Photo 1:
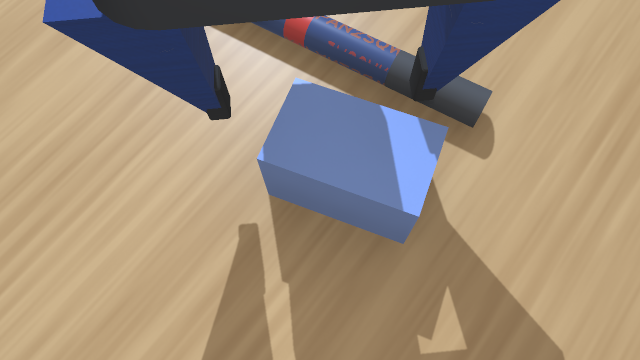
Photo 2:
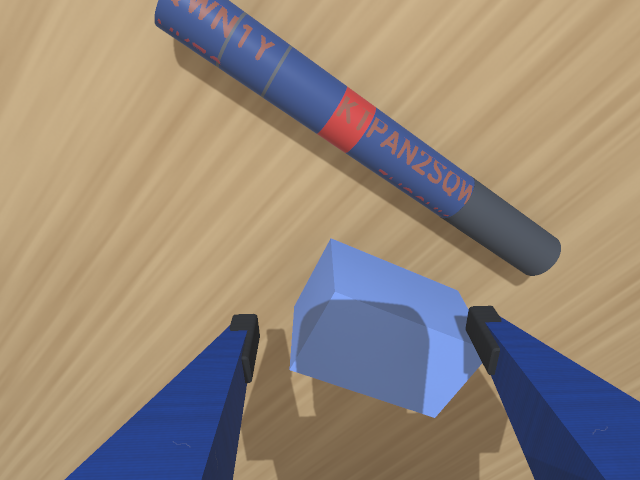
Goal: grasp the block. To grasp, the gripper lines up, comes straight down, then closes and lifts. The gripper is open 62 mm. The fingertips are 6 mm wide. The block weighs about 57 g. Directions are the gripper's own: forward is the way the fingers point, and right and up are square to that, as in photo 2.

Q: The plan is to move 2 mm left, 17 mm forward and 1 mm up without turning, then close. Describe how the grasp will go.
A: It slips out as the fingers close.

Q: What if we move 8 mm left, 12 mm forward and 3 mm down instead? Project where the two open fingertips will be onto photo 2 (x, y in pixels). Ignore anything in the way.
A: [241, 310] and [429, 304]

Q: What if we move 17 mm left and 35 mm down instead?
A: [219, 407] and [402, 401]
